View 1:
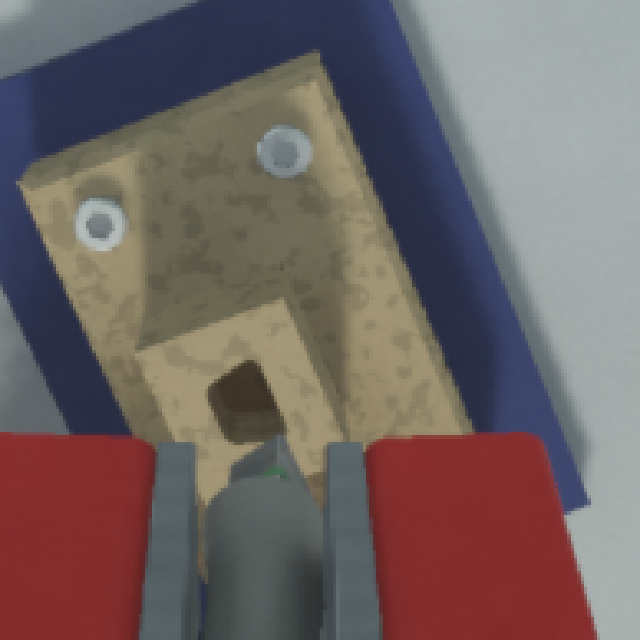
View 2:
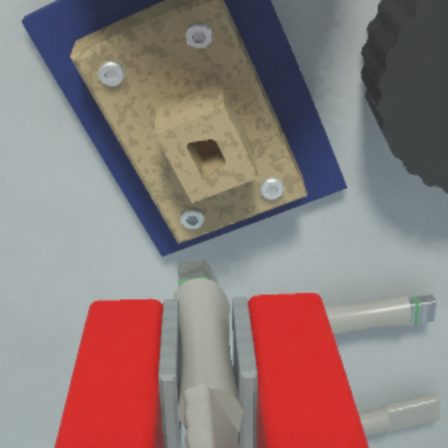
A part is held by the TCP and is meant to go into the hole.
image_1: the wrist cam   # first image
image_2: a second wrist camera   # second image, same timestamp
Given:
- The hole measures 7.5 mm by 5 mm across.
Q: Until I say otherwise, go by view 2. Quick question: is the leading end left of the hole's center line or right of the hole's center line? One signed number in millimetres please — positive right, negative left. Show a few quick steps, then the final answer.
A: Leading end at (199, 276), hole at (207, 156)
Gap along the axis ≈ 25.4 mm
Pushed straight in, it lands at (196, 182)
Its miss has a component of 11.9 px left
Scale that way ≈ 5.86 px/mm
Offset = 11.9 / 5.86 = 2.0 mm
=> -2.0
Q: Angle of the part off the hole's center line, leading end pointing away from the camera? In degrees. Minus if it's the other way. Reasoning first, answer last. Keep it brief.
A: If it were straight, the part would be seen about 40° from end-on
It's seen about 35° from end-on
Its rear end leans 40 - 35 = 5° closer to the camera, so its leading end points farther from the camera
=> 5
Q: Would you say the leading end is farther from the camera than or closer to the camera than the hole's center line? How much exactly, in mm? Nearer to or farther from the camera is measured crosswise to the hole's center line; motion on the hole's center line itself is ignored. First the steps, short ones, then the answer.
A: View 2: leading end at (199, 276), hole at (207, 156)
View 1: leading end at (272, 484), hole at (244, 407)
Let g be the gap along the axis, d the offset away from view 2's camera, and s the offset to the right in view 2
s ≈ -2.0 mm
In view 2 it looks 17.1 mm out along the axis: 0.5 g + 0.86 d + 0.01 s = 17.1
In view 1 it looks 4.9 mm out along the axis: 0.38 g - 0.93 d + 0.03 s = 4.9
Solving: g = 25.5 mm, d = 5.1 mm
=> 5.1 mm farther
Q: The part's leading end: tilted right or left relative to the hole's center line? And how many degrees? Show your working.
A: Leading end at (199, 276)
30 mm back along its center line: (212, 428)
If it were straight, that would be at (203, 442)
The difference has a component of 9.8 px right
At about 8.9 px/mm, that's 9.8 / 8.9 = 1.1 mm
Its rear end leans asin(1.1 / 30) = 2° that way, so its leading end points left
=> 2 degrees left
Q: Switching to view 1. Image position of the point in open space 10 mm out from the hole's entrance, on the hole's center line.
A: (243, 457)
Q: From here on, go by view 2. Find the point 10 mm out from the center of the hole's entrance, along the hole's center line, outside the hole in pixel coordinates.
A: (209, 188)
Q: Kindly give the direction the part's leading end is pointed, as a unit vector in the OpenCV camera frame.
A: [-0.03, -0.49, 0.87]
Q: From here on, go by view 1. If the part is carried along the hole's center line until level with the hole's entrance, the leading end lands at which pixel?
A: (270, 349)
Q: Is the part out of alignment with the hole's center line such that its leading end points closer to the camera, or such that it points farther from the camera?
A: closer
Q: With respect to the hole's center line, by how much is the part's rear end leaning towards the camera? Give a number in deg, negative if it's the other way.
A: -5
